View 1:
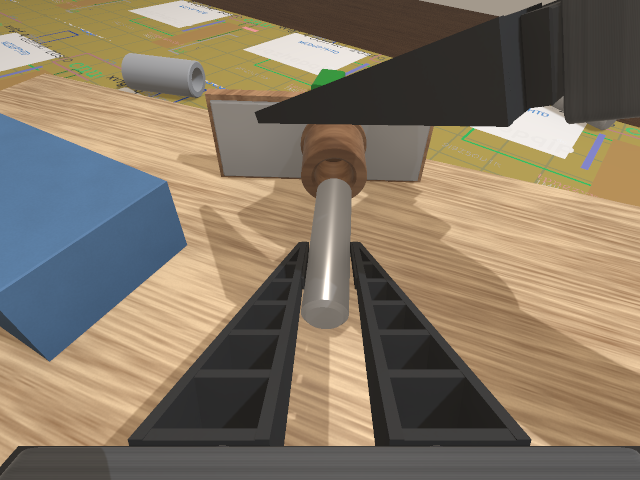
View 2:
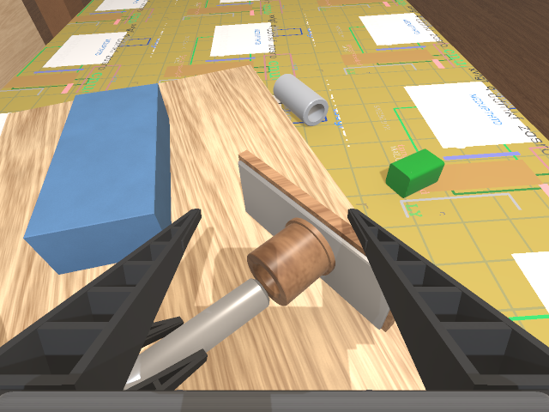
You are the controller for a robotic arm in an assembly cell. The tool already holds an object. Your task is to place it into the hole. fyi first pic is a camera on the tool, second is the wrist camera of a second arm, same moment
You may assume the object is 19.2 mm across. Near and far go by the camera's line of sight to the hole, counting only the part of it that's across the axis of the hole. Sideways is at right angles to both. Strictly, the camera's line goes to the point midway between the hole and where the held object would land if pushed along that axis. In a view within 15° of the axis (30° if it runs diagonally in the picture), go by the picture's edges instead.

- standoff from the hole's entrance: 4.1 mm
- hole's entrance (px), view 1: [334, 177]
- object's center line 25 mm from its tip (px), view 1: [332, 220]
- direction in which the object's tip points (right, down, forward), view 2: [0.79, -0.48, 0.39]
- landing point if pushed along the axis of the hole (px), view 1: [334, 186]

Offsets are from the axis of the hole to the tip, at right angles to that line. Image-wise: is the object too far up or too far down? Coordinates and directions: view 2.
Too far down

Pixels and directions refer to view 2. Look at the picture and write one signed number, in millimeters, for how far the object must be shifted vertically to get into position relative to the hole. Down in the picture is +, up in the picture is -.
-3.0 mm
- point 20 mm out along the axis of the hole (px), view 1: [334, 199]

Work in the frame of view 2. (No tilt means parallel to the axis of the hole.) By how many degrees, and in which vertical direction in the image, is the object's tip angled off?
2.8° down

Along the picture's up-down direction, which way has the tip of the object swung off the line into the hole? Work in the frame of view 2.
Downward

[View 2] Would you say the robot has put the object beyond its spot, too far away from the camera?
Yes

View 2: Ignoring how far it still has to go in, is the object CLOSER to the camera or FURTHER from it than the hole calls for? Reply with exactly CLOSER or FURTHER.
FURTHER
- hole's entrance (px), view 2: [266, 280]

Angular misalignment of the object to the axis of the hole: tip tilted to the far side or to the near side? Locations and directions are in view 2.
near side

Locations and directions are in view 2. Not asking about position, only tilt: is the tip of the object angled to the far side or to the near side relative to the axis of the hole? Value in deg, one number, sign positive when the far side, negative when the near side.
-1.6
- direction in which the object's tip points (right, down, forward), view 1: [0.06, -0.69, 0.72]
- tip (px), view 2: [261, 290]
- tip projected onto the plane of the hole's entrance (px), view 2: [267, 286]
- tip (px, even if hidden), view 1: [334, 190]
